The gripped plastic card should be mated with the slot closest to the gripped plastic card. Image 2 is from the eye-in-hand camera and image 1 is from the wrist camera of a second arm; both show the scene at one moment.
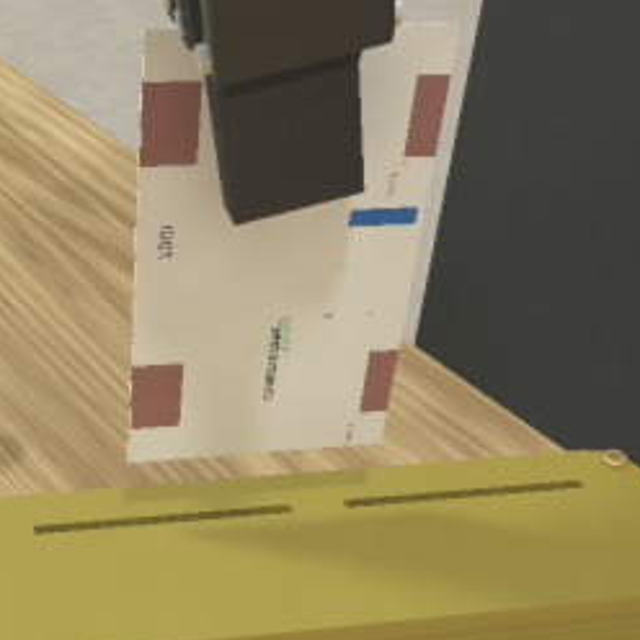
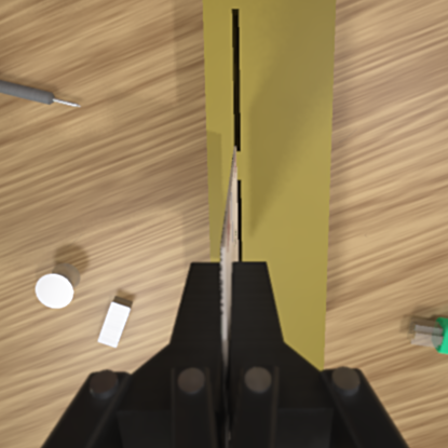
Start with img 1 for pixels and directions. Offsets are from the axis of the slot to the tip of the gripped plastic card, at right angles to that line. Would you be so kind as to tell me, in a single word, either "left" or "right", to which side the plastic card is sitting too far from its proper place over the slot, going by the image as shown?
right

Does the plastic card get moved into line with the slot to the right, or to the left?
left

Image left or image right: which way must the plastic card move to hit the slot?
Image left

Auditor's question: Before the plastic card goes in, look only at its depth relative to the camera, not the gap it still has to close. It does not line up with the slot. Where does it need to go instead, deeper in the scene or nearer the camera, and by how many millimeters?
Nearer the camera, 5 mm

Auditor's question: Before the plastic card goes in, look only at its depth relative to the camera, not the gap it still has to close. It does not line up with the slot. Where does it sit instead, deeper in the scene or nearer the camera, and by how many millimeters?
Deeper in the scene, 5 mm

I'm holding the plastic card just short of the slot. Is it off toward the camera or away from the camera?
It's off away from the camera.
